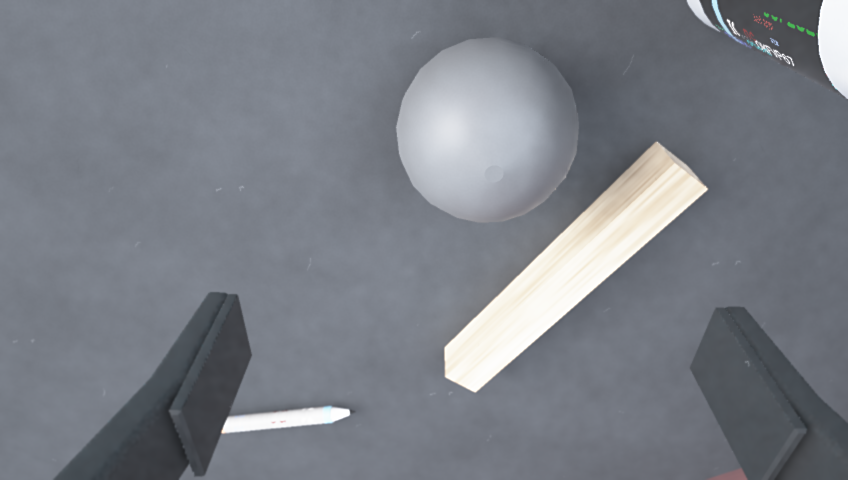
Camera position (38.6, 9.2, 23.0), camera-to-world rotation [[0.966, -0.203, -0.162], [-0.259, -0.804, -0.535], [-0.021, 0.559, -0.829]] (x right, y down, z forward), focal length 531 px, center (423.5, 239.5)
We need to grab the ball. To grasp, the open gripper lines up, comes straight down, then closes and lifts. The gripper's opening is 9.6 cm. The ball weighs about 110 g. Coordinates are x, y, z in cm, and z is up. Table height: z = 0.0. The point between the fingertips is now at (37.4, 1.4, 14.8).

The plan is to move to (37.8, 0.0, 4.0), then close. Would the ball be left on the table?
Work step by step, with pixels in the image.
Open fingertips: (354, 158) and (599, 164)
Their height above the table: 4.0 cm
Way in: clear.
The fingers overlap it by 3.0 cm from their tips.
Width at the pads: 6.8 cm
Once gripped, the pads press on it about 10° from head-on.
Weight: about 110 g
Center of mass: (486, 133), 1.0 cm horizontally from the middle of where it's gripped
The pads can hold that.
Answer: No

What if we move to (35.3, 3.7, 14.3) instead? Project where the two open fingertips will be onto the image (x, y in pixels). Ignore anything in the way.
(110, 241) and (585, 254)

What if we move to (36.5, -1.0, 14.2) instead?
(263, 381) and (651, 393)

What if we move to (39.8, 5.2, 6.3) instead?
(350, 20) and (674, 28)

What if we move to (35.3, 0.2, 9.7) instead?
(251, 249) and (563, 257)
